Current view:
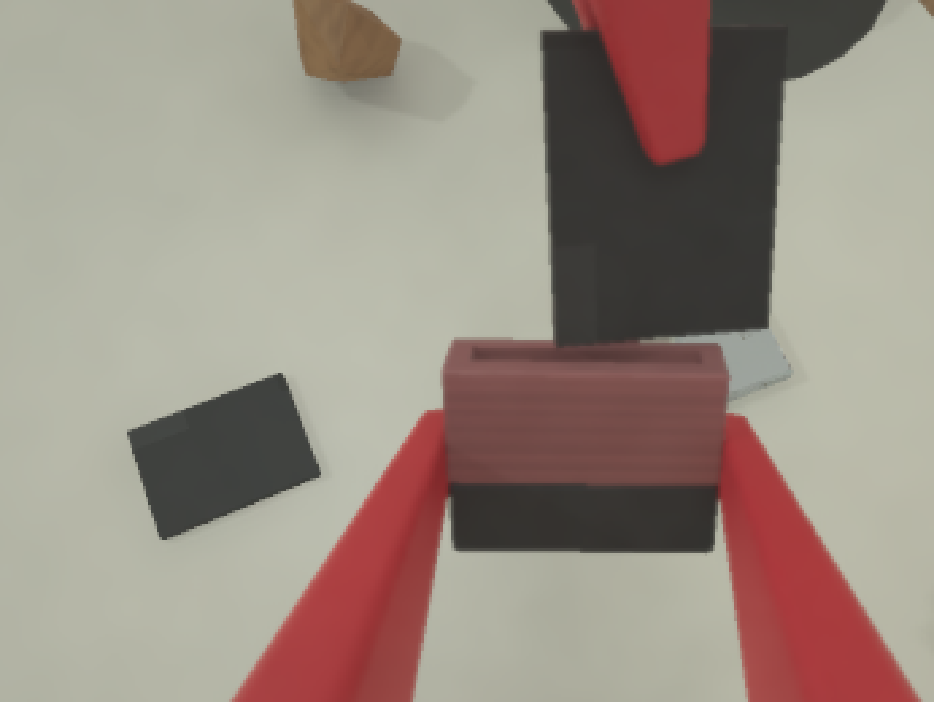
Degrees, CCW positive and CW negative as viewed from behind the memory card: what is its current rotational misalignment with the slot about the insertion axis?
10°

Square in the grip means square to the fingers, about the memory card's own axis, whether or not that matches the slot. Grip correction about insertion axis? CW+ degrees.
-5°

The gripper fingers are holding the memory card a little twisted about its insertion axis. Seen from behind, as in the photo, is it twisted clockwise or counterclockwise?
Clockwise

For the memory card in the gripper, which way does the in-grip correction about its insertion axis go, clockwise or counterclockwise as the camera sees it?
counterclockwise

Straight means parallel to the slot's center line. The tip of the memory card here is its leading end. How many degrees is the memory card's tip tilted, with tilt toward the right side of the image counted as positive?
2°

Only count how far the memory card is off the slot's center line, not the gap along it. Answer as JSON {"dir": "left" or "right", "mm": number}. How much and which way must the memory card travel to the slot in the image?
{"dir": "left", "mm": 8}

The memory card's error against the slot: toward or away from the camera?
Away
